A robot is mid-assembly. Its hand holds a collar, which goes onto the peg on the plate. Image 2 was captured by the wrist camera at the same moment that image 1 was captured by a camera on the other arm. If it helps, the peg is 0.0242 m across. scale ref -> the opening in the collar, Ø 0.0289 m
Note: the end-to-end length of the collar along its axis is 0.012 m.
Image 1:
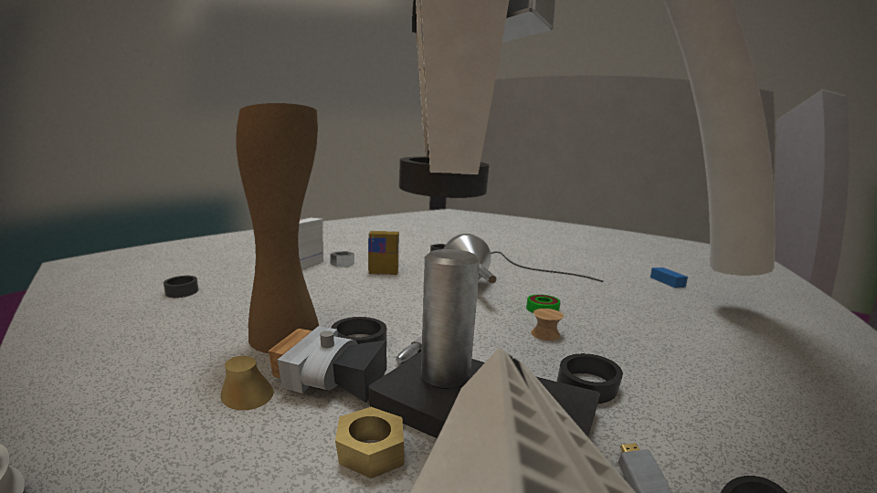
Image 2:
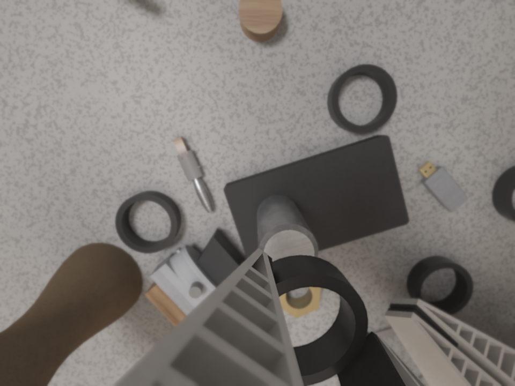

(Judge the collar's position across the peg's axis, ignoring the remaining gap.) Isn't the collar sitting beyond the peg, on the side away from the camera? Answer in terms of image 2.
Yes
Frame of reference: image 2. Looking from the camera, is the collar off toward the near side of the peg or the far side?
Far side
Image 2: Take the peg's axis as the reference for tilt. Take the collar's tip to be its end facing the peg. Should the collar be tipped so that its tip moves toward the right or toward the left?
Its tip should move toward the right.
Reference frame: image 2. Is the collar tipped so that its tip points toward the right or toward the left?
Its tip points toward the left.
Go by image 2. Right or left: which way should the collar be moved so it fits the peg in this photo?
right
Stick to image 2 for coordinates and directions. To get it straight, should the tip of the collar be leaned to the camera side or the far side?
Lean it 6° to the far side.
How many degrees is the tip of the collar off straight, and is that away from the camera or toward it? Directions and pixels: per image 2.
6°, toward the camera
